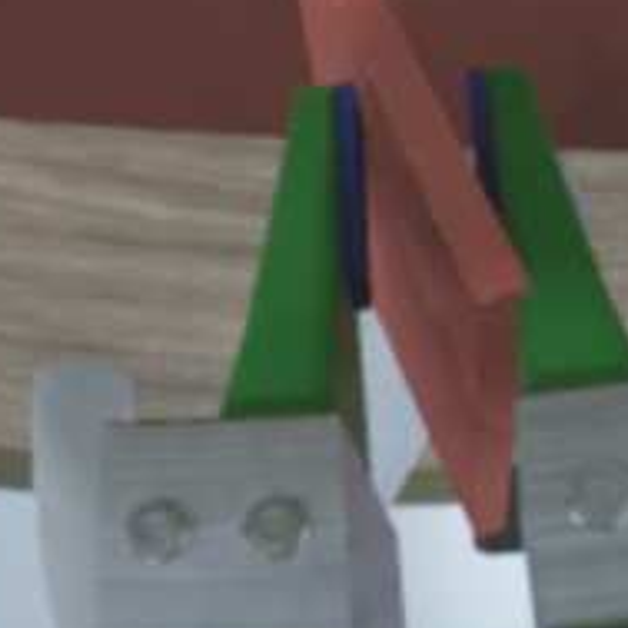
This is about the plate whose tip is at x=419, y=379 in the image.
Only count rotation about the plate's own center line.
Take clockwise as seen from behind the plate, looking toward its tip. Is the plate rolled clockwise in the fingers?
No
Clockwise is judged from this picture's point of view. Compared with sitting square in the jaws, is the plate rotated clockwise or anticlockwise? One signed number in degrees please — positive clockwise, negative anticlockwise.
-18
